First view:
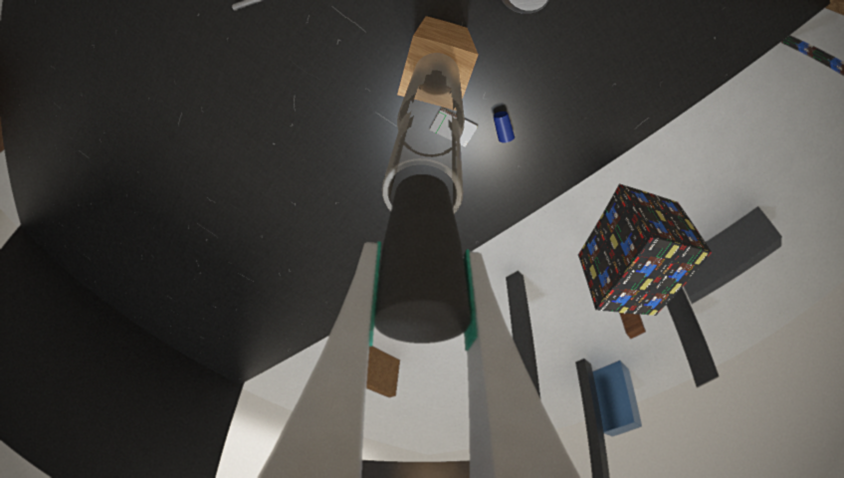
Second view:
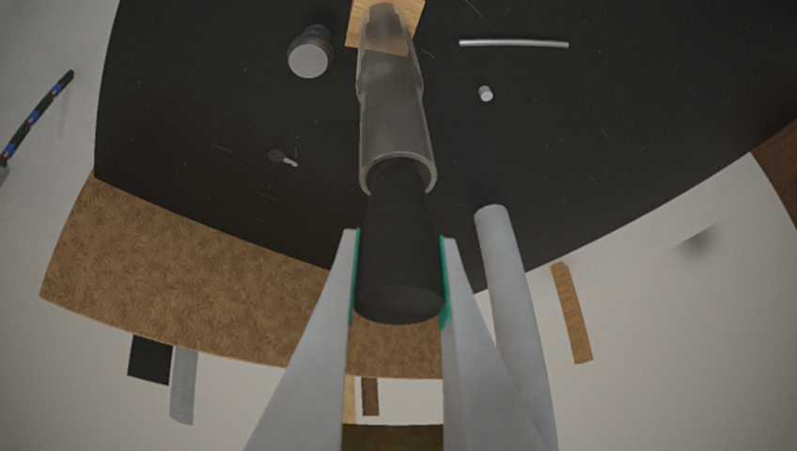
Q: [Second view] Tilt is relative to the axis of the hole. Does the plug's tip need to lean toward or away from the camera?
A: It needs to lean toward the camera.

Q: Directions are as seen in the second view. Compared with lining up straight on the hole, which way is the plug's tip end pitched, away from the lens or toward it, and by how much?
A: Away from the lens, 7.1°

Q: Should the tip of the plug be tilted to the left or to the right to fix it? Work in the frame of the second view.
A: The tip should be tilted to the left.

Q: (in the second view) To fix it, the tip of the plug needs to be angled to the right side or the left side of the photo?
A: It needs to be angled to the left side.

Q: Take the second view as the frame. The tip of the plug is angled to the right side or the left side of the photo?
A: It is angled to the right side.

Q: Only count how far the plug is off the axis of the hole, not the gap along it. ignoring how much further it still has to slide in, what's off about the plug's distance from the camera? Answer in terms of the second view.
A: it's too far

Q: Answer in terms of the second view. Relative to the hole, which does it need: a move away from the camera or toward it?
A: toward

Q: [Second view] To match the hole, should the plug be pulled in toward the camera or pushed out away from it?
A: Pulled in
